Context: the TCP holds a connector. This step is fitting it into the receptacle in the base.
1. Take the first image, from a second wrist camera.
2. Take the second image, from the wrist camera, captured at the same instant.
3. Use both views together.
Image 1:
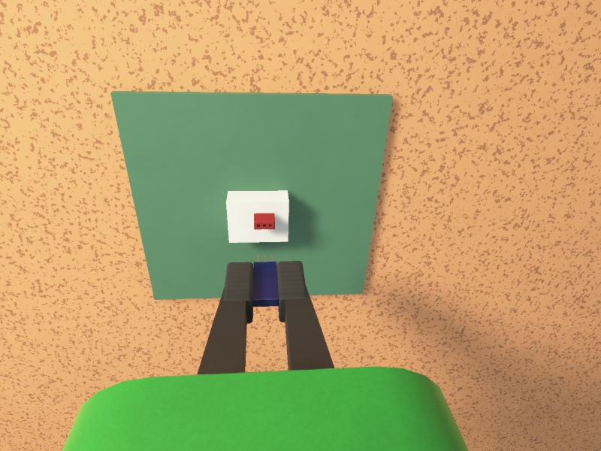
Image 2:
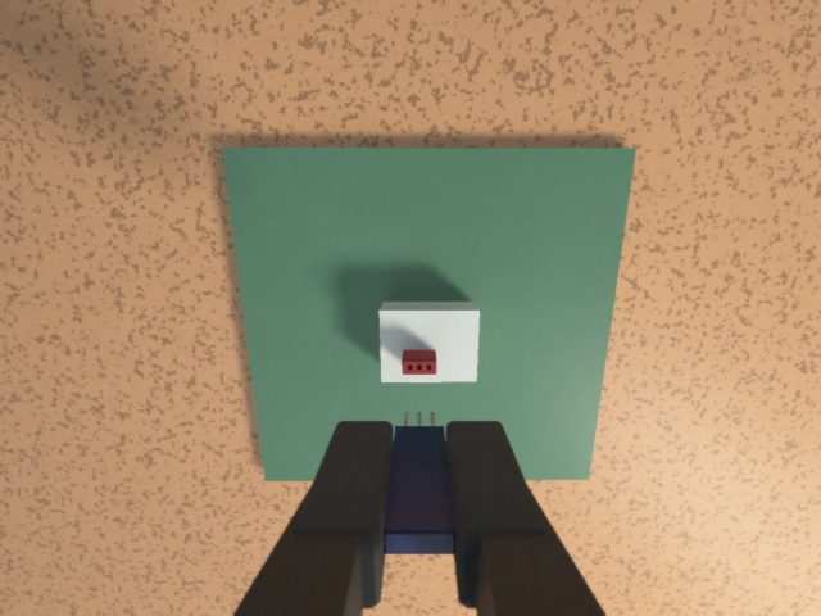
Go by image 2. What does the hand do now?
It's lined up and straight, so guide it straight in.
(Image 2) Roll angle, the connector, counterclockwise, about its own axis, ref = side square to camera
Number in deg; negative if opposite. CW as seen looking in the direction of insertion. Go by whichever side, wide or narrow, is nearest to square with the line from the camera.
0
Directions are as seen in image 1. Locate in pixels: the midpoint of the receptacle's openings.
(264, 225)
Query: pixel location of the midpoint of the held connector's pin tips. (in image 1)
(264, 255)
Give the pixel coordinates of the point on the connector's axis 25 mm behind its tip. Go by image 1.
(265, 297)
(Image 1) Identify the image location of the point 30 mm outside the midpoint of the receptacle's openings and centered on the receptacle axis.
(264, 266)
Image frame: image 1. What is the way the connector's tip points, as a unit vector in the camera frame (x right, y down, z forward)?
[-0.08, -0.52, 0.85]
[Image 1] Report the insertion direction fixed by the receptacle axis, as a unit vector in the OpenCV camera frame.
[-0.07, -0.52, 0.85]
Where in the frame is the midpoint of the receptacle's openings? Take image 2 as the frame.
(419, 367)
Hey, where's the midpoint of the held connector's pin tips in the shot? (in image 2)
(419, 413)
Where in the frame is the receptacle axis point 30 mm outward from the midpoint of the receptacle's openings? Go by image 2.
(420, 438)
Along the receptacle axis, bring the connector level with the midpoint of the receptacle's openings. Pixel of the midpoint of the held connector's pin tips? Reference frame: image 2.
(419, 367)
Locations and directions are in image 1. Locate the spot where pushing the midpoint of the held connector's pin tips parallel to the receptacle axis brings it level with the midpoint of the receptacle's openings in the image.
(264, 225)
